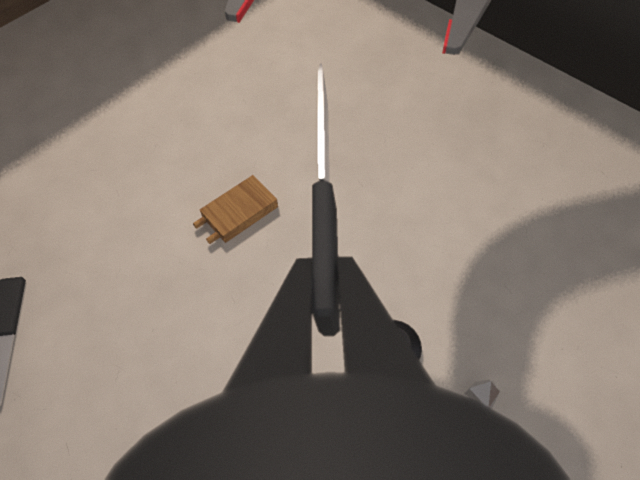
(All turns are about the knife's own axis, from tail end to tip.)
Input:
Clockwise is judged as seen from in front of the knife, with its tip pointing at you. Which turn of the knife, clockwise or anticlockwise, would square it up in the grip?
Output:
Anticlockwise
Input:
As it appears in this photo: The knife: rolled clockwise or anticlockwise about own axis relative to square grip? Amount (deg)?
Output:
6° anticlockwise
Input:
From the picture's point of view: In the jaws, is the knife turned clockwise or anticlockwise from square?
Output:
Anticlockwise
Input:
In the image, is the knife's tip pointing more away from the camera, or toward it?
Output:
Away
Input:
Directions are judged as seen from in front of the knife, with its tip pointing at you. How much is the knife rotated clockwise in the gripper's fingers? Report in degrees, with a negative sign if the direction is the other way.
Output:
6
